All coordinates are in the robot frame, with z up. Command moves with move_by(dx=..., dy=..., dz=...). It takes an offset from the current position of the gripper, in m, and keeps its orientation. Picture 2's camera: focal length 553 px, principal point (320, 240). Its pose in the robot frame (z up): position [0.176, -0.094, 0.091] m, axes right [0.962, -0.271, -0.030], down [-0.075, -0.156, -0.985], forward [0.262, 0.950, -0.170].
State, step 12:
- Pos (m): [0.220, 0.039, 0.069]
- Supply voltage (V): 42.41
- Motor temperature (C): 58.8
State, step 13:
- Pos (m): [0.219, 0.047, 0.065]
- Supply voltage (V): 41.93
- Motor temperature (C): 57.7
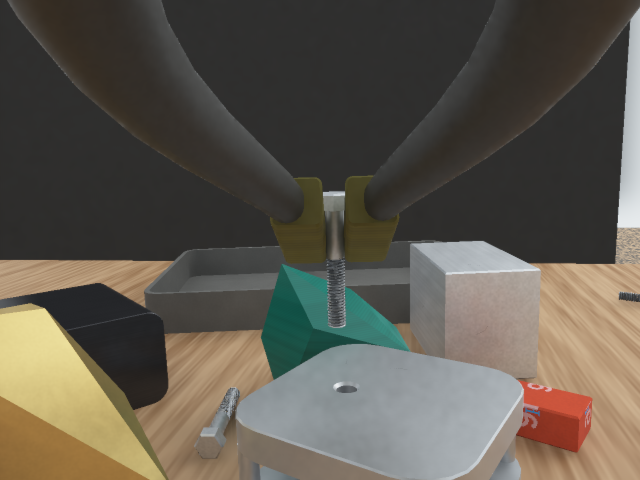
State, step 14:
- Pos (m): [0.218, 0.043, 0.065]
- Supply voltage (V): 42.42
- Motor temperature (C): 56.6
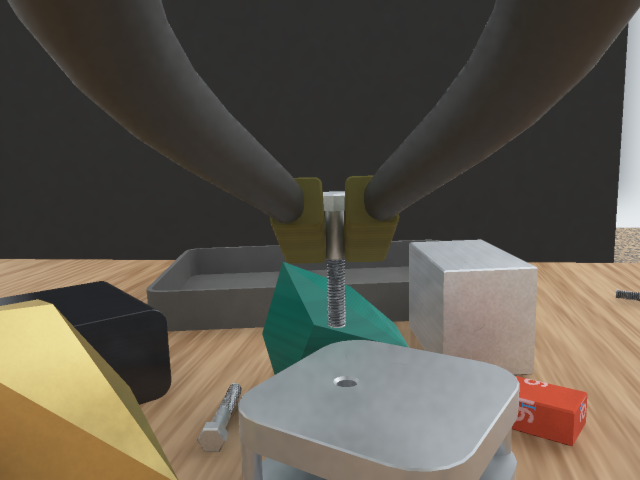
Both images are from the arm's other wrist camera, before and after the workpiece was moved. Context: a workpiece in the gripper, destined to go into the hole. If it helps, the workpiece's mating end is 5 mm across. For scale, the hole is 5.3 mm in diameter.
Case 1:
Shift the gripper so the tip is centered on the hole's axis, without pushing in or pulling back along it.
move_by(dx=0.000, dy=-0.008, dz=0.000)
